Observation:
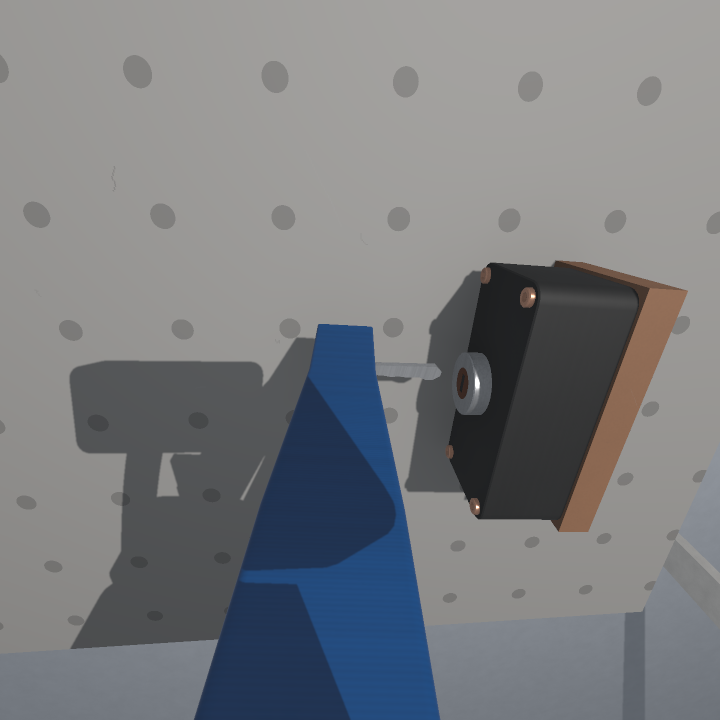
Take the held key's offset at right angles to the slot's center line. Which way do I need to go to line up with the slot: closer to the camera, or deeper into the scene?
Closer to the camera.

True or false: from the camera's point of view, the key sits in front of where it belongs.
False

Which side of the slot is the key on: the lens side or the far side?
the far side

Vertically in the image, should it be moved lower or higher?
Lower

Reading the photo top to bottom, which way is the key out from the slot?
Toward the top

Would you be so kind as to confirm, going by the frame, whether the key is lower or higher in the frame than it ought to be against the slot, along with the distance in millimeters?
Higher, 4.1 mm

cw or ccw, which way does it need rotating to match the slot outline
ccw

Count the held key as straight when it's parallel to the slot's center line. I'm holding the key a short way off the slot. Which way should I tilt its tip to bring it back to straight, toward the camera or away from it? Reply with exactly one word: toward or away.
toward

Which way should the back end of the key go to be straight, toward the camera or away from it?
Away from the camera, by 11.1°.

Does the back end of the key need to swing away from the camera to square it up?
Yes
